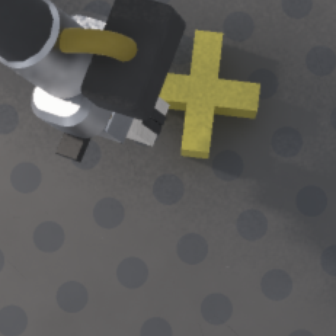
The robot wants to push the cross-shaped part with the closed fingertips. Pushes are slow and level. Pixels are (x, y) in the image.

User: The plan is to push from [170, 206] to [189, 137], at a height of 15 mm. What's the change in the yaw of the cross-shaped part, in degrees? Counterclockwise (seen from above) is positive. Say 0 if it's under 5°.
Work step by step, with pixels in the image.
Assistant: In the image, it goes mostly up.
The center of mass is at [201, 95].
The push's line passes through the center of mass.
Pushing up, through the center of mass, slides it with almost no turn.
Answer: 0
